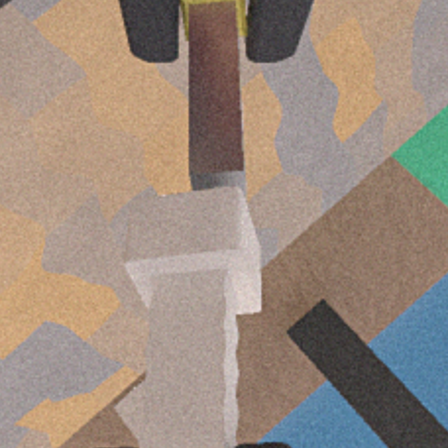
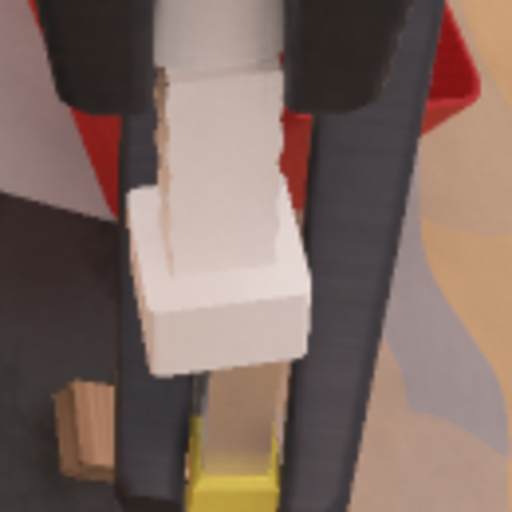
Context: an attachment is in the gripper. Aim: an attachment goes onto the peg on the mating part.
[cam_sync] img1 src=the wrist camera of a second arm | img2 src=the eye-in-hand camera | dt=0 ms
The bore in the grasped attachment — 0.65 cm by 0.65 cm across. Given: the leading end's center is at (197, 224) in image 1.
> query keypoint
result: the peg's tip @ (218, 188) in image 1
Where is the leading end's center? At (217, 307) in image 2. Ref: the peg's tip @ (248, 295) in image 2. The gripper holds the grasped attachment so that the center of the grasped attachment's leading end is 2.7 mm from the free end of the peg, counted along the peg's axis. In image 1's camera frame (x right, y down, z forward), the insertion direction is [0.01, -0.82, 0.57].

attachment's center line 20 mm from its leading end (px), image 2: (217, 134)
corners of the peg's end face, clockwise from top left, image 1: (188, 174), (244, 170), (247, 201), (194, 204)

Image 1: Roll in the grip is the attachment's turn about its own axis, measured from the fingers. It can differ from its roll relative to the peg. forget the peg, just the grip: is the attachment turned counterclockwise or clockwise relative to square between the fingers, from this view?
counterclockwise
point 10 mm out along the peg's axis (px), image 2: (254, 223)

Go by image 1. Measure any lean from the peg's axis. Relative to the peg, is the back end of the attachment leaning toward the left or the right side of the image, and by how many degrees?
Toward the left side, 2 degrees

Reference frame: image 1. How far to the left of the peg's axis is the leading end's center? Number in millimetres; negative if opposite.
2.5
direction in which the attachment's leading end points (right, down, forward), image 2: [0.04, 0.59, 0.80]
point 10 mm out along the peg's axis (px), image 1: (220, 266)

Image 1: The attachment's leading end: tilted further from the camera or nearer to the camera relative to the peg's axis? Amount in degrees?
4 degrees further

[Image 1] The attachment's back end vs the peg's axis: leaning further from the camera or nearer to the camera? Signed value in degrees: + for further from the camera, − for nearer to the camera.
-4
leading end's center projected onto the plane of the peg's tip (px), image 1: (196, 204)

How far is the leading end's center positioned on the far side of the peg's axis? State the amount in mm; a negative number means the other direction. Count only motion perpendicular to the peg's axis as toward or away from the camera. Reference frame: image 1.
3.2

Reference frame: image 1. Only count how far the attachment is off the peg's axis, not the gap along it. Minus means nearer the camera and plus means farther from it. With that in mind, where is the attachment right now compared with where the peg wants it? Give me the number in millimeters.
+3.2 mm
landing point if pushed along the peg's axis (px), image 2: (216, 325)

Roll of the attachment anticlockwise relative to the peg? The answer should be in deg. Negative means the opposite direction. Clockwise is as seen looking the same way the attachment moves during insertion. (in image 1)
8
